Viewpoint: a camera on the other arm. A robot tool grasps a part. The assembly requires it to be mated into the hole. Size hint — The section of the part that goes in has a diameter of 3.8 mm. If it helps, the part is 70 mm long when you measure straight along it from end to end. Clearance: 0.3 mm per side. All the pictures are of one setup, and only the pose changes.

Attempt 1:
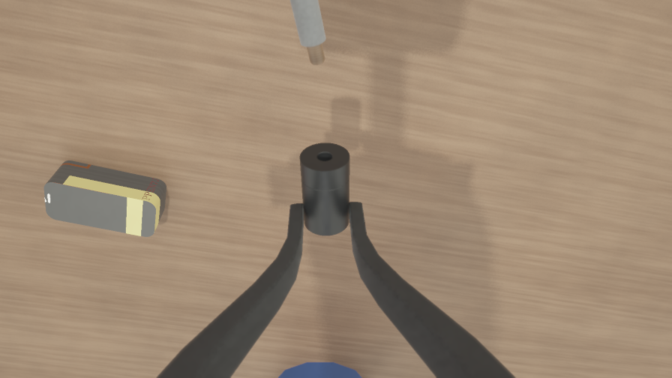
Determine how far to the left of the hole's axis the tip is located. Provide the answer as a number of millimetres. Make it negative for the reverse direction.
1.0

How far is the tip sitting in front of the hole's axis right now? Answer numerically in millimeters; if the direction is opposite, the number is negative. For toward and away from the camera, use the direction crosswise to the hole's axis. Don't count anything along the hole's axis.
-0.5

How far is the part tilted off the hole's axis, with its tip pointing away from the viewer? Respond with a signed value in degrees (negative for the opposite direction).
3

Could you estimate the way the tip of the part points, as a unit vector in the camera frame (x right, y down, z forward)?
[0.18, 0.73, 0.66]

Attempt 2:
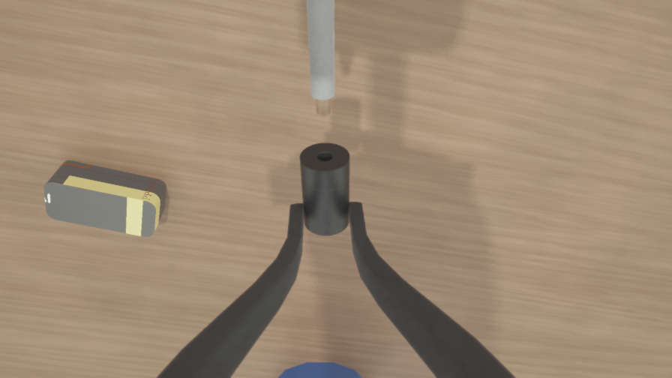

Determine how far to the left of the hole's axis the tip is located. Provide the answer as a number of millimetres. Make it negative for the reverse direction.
0.0

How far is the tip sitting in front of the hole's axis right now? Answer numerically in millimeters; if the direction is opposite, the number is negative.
0.0

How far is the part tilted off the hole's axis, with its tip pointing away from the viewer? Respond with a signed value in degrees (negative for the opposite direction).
0

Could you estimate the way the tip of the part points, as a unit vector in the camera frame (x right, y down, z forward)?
[0.01, 0.78, 0.62]

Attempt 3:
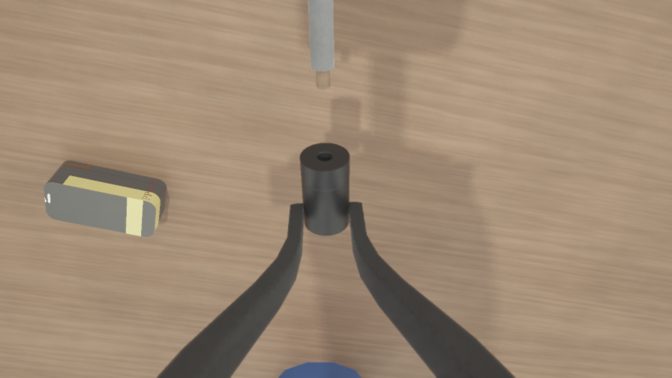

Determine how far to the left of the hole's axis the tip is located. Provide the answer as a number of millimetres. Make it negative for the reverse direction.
-0.2

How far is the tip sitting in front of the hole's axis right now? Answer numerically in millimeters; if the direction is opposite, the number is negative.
-6.8

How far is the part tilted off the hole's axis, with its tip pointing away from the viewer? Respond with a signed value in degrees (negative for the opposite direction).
-5

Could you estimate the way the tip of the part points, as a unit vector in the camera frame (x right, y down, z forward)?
[0.02, 0.84, 0.55]

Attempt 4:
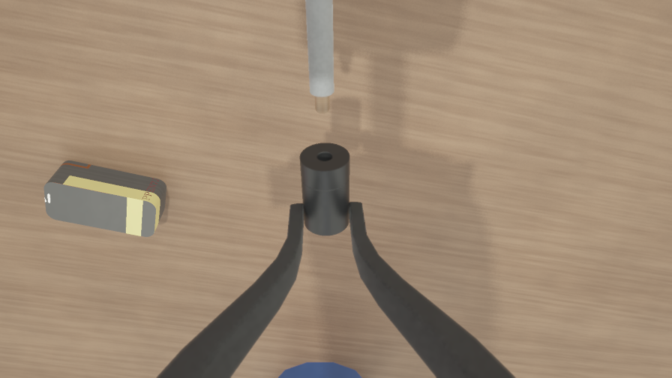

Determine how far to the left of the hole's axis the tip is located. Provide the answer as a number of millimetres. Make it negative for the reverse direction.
0.2

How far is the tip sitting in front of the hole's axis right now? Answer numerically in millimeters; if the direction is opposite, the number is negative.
0.1

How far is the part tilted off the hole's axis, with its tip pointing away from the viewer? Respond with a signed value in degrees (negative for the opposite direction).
0

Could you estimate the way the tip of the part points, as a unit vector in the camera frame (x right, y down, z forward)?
[0.01, 0.78, 0.62]

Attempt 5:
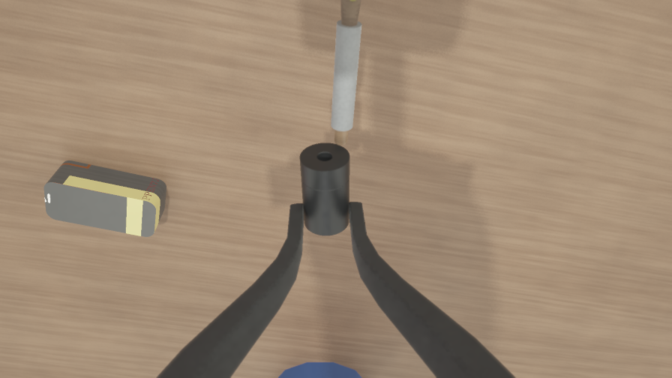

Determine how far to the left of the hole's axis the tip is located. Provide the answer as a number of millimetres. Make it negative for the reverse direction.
-4.5

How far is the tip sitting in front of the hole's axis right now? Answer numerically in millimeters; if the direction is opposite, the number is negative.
-5.9

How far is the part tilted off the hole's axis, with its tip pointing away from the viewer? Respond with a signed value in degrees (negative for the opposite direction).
0

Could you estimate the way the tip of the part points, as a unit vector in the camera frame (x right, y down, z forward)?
[-0.05, 0.78, 0.62]

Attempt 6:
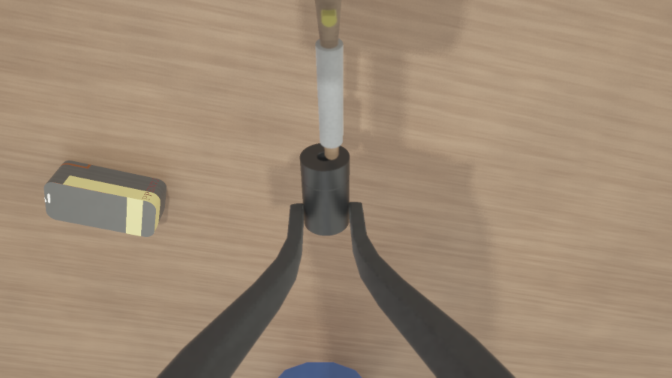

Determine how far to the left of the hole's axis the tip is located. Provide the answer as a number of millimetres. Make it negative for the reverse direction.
-1.9

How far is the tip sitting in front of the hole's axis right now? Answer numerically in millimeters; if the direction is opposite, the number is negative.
2.0

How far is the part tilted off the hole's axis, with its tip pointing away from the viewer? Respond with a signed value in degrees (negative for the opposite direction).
10

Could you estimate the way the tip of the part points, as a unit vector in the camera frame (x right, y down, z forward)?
[0.01, 0.67, 0.75]

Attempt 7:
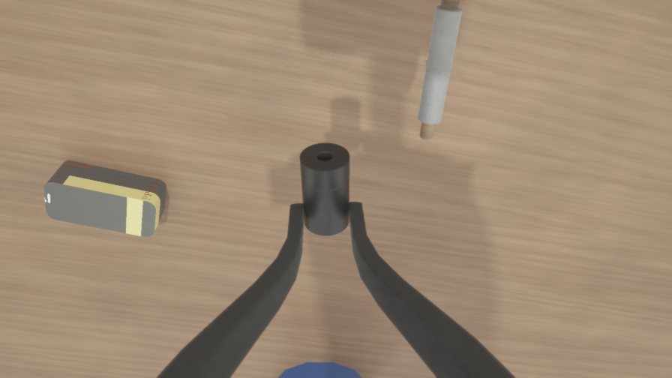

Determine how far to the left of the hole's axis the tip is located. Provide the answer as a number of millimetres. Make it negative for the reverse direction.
-27.5

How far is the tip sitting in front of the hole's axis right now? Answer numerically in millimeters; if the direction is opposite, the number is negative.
-4.3

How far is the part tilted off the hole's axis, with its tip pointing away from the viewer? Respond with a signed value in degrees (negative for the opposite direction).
-4

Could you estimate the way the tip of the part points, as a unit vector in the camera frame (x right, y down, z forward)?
[-0.05, 0.82, 0.56]
